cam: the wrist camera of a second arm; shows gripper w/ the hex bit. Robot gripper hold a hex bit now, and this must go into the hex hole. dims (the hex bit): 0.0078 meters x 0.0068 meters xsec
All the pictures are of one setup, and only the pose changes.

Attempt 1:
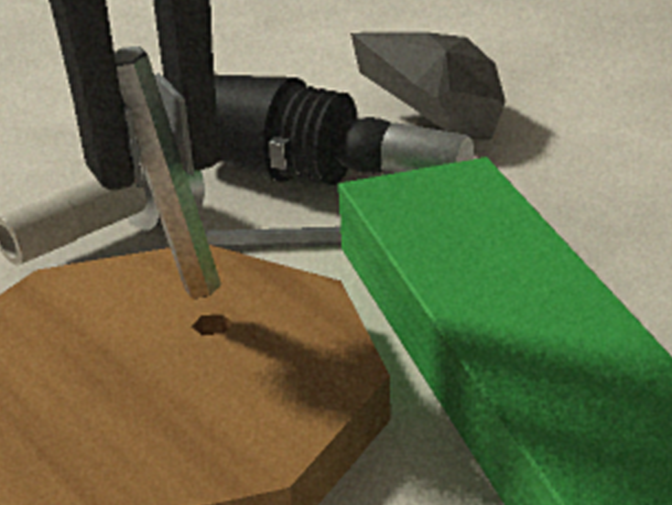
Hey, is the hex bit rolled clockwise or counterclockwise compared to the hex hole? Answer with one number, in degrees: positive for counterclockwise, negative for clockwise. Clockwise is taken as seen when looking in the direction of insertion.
-11.6

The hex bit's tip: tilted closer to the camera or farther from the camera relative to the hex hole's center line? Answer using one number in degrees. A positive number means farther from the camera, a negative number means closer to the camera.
2.9

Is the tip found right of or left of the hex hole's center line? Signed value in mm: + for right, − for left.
-1

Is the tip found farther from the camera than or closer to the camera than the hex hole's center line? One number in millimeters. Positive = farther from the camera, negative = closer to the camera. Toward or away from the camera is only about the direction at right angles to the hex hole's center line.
2

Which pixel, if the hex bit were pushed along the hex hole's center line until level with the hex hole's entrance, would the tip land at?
(207, 321)

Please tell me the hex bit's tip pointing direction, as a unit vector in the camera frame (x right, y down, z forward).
[0.14, 0.76, 0.63]

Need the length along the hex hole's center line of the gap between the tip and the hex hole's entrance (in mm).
8

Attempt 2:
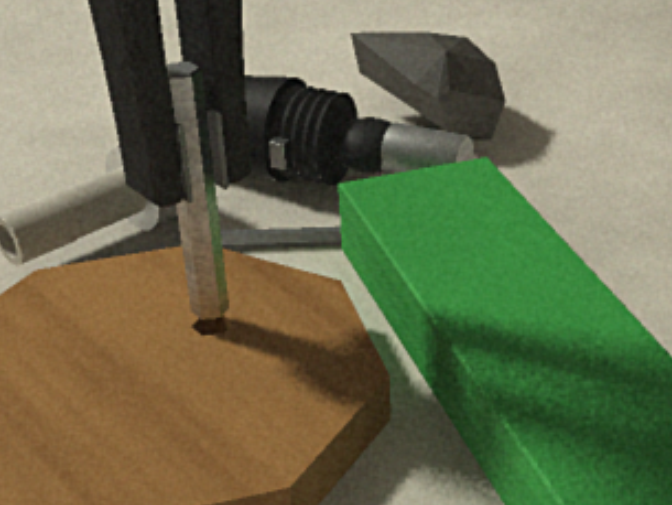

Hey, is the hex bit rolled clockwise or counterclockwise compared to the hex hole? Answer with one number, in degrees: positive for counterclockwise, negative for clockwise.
0.0

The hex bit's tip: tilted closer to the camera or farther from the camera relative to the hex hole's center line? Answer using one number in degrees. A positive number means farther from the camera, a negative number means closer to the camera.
0.0

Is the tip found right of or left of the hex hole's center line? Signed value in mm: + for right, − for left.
0

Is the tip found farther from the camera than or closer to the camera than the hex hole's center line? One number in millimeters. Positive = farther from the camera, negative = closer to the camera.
0

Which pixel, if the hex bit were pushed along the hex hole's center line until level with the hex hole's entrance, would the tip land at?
(212, 324)

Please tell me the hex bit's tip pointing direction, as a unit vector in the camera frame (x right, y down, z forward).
[0.00, 0.82, 0.57]

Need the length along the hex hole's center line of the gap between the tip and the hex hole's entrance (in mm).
3

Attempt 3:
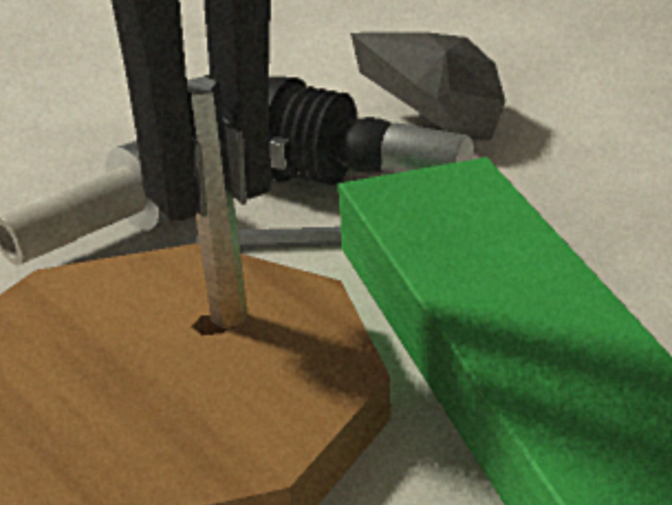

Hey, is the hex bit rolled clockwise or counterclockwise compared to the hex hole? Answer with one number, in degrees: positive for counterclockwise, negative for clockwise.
8.0

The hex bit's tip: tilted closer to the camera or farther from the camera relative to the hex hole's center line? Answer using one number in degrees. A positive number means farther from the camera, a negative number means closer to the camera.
1.9

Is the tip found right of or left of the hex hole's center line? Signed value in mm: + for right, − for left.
4

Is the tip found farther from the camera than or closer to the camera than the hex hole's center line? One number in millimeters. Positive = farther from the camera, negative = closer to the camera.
1

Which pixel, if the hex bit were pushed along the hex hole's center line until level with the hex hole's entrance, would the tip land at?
(230, 320)

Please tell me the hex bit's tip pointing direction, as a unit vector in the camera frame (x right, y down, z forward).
[0.00, 0.80, 0.60]

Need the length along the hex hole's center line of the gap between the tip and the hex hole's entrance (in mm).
0

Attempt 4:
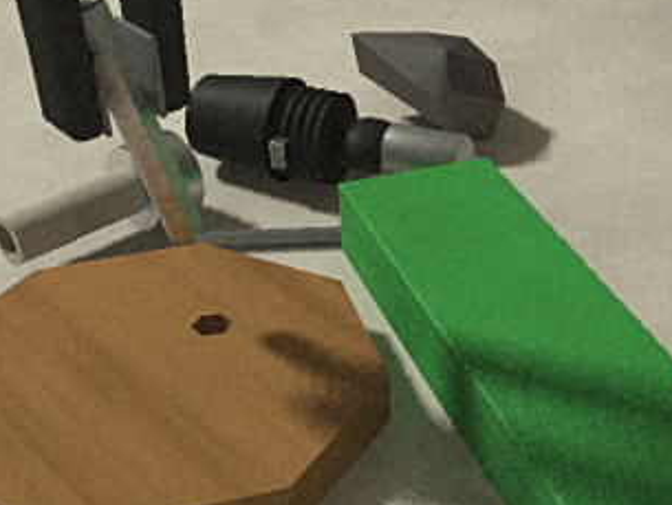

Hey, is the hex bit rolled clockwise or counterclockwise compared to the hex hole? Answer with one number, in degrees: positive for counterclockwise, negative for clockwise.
-7.5

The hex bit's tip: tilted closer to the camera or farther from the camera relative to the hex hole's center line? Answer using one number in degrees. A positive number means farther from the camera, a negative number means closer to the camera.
7.5

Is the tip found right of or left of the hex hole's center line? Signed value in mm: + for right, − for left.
-3

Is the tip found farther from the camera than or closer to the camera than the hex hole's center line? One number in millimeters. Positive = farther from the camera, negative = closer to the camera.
4

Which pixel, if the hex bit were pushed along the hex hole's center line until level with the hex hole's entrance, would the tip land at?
(197, 315)

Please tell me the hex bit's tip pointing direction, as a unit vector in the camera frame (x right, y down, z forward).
[0.19, 0.69, 0.70]

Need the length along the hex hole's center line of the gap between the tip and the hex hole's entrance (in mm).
20

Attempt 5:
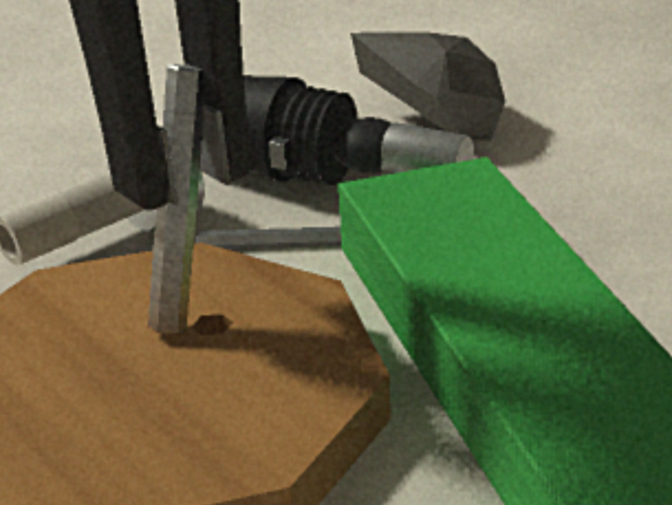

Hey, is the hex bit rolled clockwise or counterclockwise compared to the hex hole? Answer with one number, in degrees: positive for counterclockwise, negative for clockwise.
0.0

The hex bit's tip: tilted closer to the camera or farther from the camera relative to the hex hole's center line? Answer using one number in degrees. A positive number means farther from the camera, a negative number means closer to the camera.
-16.8

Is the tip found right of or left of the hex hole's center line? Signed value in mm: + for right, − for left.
-9

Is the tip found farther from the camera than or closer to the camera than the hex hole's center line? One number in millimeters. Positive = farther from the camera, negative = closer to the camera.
-2

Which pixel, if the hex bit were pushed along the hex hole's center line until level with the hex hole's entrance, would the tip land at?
(167, 334)

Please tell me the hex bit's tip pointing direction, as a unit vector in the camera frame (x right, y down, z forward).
[-0.14, 0.95, 0.27]

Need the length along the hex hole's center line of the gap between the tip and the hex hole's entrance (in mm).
1

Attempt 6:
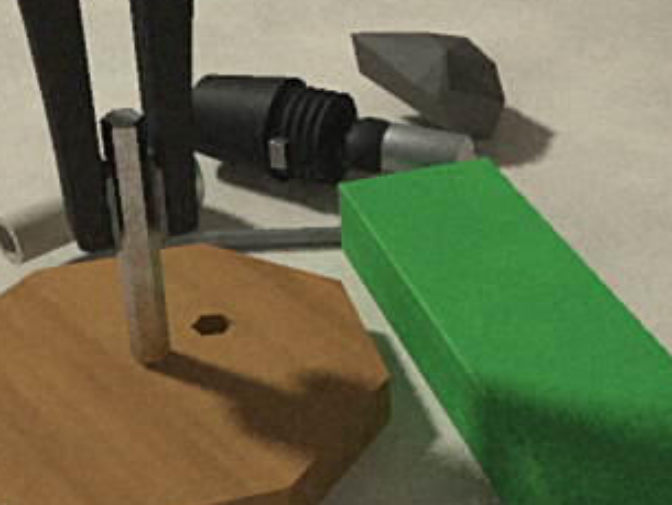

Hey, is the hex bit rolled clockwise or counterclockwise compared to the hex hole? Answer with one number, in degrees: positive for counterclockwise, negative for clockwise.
3.6

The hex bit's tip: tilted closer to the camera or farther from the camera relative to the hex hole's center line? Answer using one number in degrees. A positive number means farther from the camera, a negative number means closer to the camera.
4.5

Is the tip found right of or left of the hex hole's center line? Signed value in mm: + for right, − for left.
-13

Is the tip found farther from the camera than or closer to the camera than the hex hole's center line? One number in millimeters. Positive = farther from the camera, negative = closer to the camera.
-9

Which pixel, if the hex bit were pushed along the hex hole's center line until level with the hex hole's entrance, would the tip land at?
(151, 356)

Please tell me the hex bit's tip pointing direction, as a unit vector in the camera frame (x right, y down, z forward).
[-0.05, 0.78, 0.62]

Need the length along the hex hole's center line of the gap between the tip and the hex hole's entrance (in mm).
1

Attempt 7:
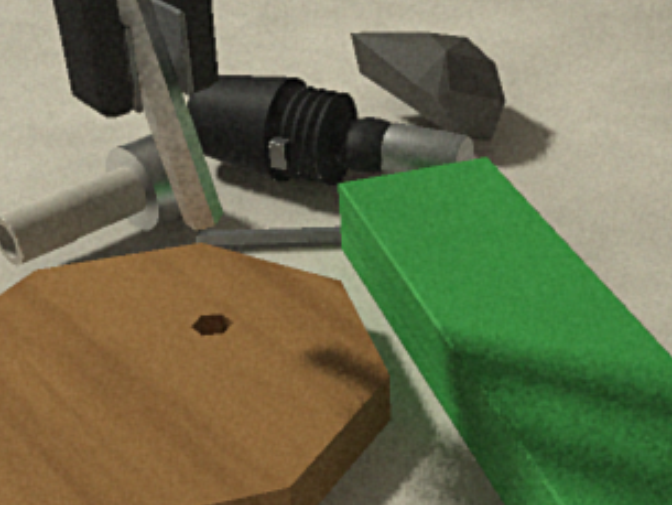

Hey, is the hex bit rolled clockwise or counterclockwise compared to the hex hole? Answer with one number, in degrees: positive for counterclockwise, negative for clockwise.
0.2

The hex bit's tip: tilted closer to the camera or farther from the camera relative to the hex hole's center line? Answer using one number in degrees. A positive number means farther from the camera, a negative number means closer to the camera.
5.8

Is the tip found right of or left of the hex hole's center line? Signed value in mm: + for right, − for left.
1

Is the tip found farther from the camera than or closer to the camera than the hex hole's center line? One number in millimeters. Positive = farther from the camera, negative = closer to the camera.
-1

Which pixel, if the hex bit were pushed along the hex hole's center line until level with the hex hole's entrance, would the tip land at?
(218, 325)

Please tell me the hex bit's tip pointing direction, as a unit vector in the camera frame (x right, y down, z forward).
[0.15, 0.73, 0.67]

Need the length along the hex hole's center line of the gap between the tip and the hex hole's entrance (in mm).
25

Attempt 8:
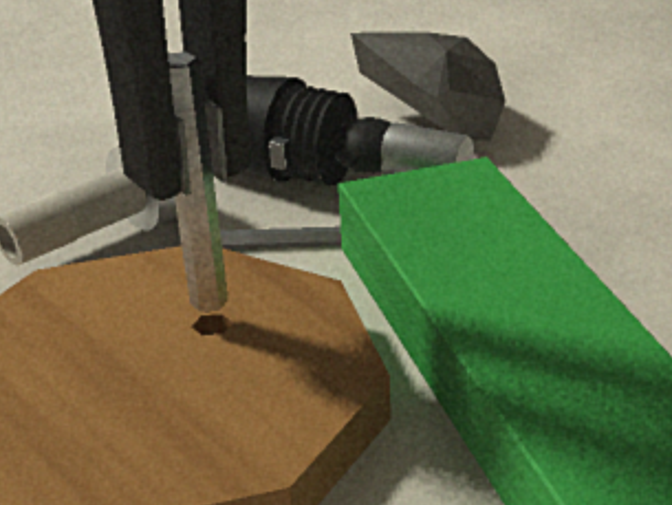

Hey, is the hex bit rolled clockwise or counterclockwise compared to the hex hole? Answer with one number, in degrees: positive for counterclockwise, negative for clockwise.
0.0

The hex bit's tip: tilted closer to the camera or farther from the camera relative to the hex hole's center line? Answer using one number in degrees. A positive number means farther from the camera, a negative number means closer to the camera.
0.0

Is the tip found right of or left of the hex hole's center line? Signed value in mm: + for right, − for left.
0

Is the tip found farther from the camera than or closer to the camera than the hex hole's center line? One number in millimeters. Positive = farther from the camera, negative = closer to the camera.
0

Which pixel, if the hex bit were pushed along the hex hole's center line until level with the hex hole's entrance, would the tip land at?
(212, 324)

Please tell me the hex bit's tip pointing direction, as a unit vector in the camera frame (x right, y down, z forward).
[0.00, 0.82, 0.57]

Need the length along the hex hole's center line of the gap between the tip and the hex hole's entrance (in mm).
5
